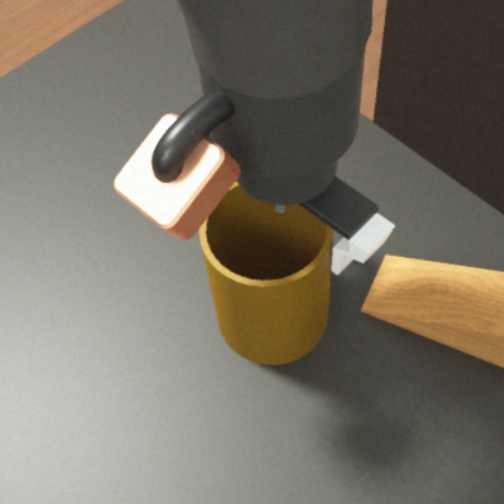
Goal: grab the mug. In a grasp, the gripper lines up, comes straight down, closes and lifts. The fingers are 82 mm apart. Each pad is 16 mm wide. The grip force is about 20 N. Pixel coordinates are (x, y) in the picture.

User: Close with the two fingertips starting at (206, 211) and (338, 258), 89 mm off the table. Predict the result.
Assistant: It's held firmly, and lifts cleanly.
